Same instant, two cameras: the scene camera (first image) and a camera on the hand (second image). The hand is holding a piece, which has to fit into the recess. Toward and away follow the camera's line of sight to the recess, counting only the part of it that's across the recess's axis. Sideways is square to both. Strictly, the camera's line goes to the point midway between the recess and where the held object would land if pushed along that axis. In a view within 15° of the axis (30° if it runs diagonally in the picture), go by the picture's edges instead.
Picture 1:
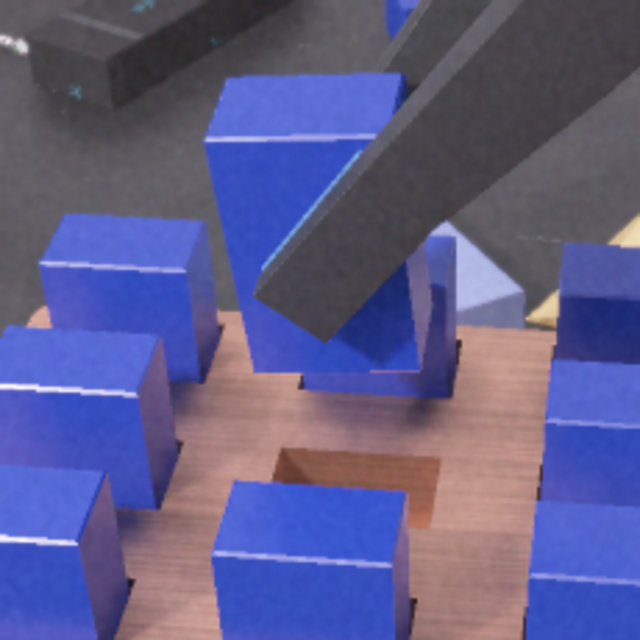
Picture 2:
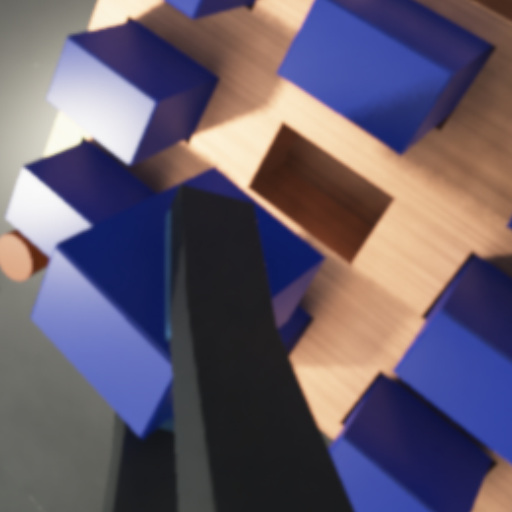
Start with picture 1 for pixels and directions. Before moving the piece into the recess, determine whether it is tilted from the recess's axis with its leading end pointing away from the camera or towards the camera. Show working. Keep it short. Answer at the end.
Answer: If it were straight, the piece would be seen about 56° from end-on
It's seen about 54° from end-on
Its back end leans 56 - 54 = 2° towards the camera, so its leading end points away from the camera
So: away
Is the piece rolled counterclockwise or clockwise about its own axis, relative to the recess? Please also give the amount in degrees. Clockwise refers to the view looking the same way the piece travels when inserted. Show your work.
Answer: Across its leading end, its midline runs from [267, 341] to [423, 340]
Matched to the recess, that would run from [267, 341] to [423, 340]
So it's rolled about 0°
So: 0°
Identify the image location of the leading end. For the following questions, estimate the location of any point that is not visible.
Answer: [344, 340]
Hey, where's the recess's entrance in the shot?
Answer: [353, 486]
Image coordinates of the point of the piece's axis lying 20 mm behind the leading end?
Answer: [328, 243]
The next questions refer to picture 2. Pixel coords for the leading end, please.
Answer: [252, 241]
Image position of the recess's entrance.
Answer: [316, 192]
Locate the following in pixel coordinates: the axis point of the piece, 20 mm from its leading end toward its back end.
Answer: [192, 280]
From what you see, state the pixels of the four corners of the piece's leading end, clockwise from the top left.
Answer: [217, 168], [324, 256], [287, 316], [188, 229]
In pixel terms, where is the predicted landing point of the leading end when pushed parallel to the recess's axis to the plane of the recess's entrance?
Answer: [316, 191]
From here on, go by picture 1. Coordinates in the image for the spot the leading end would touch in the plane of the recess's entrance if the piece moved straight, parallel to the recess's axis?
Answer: [352, 486]
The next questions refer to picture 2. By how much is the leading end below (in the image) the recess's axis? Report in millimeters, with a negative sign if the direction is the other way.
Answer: -0.2
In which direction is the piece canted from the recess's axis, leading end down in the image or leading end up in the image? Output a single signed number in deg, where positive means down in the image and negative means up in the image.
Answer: 3
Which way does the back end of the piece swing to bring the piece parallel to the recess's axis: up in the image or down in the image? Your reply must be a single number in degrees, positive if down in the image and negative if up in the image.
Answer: 3
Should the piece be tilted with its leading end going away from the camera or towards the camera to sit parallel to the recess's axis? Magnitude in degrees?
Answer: 5° away
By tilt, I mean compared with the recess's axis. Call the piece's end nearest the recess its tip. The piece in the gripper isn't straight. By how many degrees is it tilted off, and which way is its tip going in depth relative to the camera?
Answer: 5°, tip toward the camera
